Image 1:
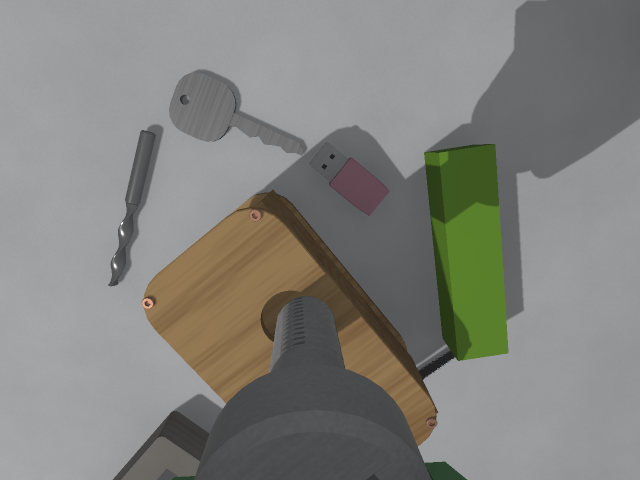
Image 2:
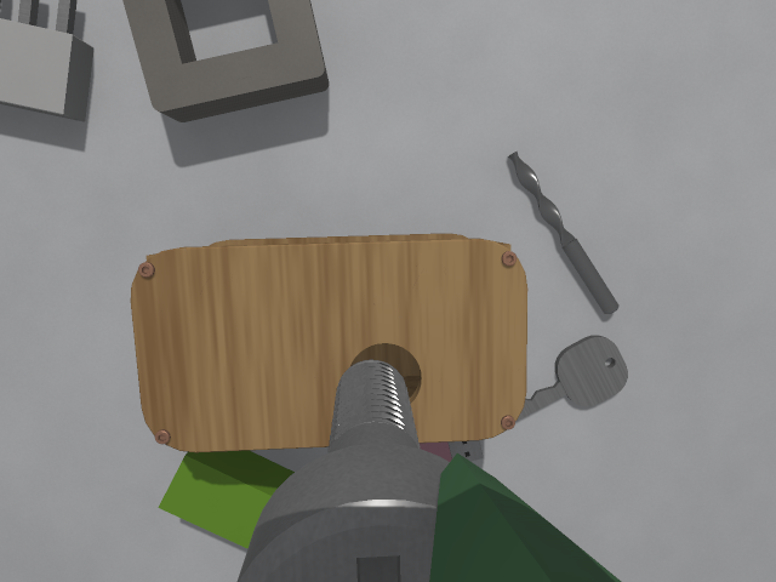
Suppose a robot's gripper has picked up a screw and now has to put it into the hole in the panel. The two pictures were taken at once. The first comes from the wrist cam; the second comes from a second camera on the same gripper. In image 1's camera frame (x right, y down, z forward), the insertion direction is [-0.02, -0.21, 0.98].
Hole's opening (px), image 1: (291, 319)
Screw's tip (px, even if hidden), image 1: (305, 322)
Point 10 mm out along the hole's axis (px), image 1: (289, 332)
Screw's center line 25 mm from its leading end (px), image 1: (307, 355)
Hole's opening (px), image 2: (384, 379)
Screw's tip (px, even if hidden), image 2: (371, 391)
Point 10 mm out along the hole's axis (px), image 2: (385, 391)
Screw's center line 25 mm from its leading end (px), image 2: (373, 432)
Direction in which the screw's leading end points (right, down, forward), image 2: [-0.05, -0.18, 0.98]
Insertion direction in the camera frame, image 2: [-0.04, -0.14, 0.99]
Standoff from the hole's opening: 0.1 cm
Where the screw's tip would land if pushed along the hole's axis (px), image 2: (371, 391)
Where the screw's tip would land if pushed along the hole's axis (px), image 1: (306, 321)
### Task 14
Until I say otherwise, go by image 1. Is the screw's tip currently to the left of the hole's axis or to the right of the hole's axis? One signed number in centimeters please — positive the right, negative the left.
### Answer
+0.5
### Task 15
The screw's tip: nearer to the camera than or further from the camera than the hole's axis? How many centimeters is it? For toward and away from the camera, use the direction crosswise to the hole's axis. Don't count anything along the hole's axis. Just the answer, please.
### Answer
0.0 cm
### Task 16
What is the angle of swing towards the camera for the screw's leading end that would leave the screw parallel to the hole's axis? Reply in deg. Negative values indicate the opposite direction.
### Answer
+1.9
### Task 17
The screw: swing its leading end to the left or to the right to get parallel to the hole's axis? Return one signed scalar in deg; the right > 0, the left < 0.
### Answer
+1.3
